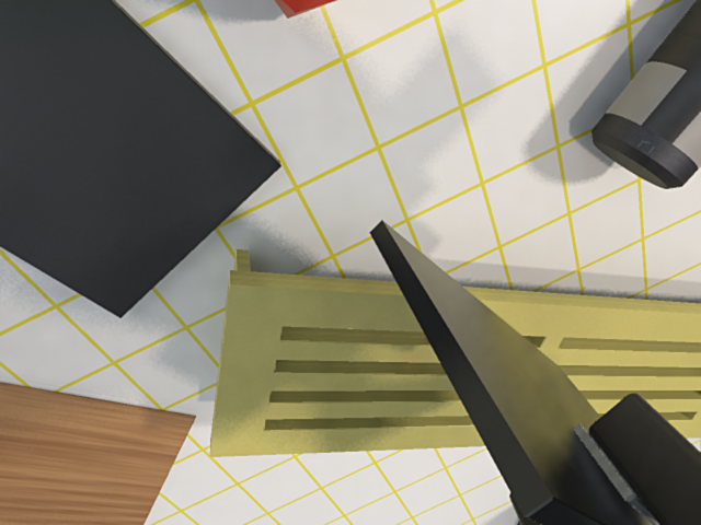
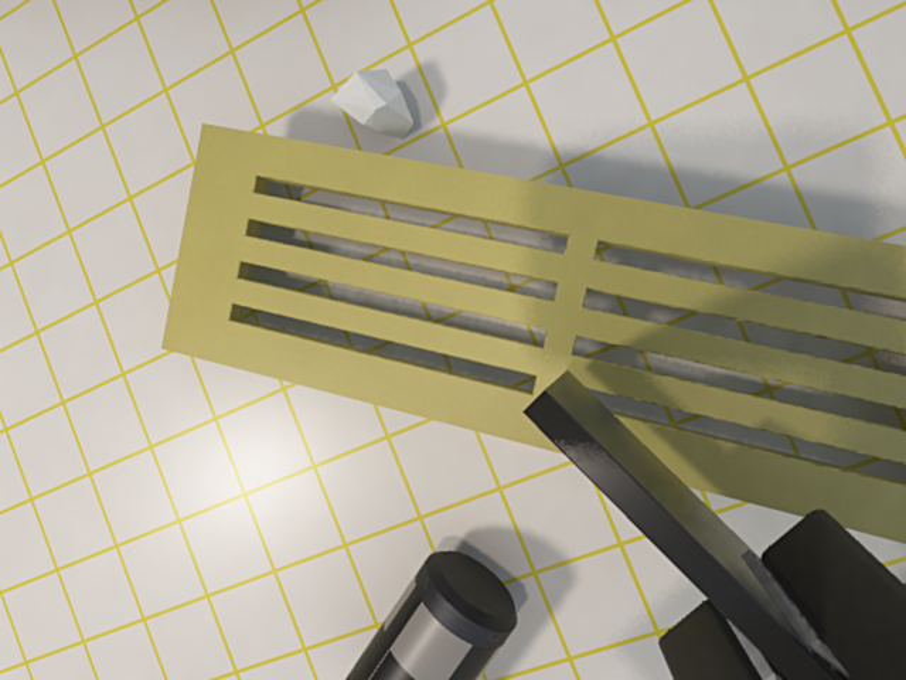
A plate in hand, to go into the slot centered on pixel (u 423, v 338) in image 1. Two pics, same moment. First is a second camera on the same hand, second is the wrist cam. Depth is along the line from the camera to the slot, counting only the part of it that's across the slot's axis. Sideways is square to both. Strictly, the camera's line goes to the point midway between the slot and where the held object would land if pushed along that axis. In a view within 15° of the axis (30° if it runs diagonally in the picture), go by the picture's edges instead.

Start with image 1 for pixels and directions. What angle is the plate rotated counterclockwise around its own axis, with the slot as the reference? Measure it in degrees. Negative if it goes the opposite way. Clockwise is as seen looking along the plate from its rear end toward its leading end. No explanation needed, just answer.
-32
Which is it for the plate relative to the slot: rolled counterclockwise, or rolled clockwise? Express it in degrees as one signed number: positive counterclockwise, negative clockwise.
-32
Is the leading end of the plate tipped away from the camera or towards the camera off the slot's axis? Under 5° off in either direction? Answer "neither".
neither
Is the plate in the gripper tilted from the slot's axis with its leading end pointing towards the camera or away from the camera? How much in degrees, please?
Towards, 2°
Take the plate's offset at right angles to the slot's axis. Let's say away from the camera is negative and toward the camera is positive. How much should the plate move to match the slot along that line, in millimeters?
-6 mm
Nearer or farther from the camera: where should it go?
farther
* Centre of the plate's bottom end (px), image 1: [479, 309]
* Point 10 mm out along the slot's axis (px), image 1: [439, 367]
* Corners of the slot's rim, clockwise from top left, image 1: [283, 327], [545, 337], [540, 348], [280, 340]
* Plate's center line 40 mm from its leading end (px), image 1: [599, 473]
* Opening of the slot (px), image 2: [745, 436]
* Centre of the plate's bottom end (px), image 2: [700, 511]
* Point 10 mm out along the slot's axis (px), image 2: [759, 446]
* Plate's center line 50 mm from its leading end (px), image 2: [782, 642]
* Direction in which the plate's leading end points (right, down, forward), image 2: [0.22, 0.01, 0.97]
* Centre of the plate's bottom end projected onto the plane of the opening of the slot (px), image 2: [693, 500]
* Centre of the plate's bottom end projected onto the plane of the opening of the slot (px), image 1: [465, 291]
